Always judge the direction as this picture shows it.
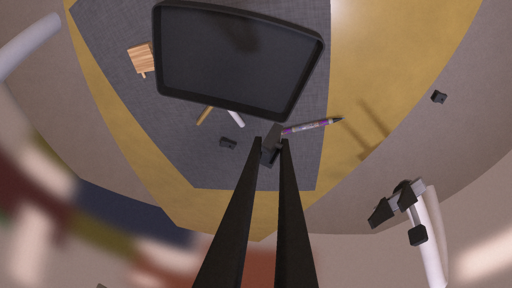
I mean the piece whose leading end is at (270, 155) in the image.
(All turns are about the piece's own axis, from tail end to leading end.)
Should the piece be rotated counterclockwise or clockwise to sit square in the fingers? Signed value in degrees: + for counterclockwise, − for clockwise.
22
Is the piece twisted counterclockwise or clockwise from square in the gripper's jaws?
clockwise
